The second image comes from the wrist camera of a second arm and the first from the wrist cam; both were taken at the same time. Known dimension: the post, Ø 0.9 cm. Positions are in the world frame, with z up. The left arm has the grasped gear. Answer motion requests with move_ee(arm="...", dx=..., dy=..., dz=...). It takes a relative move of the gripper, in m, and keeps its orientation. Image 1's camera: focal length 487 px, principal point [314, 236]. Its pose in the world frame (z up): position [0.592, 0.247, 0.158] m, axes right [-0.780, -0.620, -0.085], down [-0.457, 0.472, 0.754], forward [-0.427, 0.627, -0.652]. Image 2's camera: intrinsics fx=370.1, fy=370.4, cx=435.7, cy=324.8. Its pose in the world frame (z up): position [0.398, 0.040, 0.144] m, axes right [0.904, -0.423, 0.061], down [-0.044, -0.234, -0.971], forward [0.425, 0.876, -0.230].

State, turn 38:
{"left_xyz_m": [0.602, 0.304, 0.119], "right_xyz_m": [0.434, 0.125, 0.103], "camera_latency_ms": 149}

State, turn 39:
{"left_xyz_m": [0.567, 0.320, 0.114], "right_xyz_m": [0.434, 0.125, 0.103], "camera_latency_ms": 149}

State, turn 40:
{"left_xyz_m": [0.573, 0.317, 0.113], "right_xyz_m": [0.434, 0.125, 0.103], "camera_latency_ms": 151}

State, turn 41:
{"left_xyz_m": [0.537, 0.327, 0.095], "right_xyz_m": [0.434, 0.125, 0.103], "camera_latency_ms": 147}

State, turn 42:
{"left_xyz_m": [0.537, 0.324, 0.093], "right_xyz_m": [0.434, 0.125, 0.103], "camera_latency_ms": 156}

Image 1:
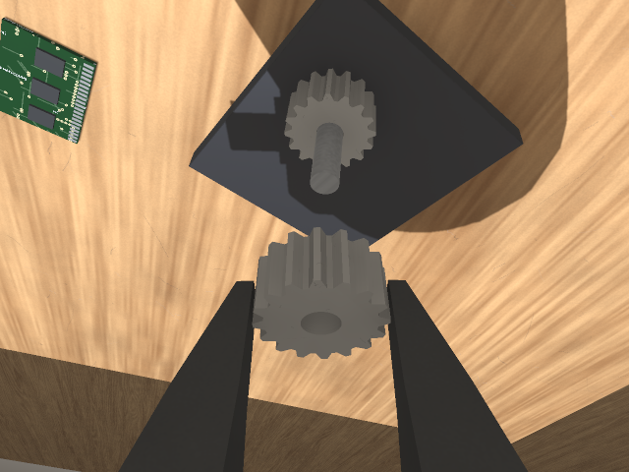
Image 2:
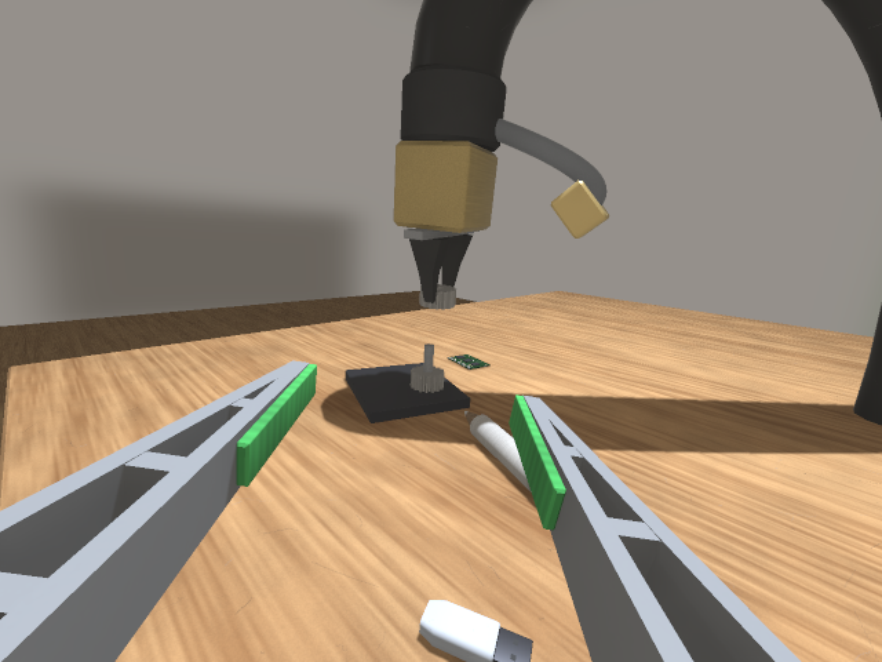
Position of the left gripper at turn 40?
[0.573, 0.317, 0.113]
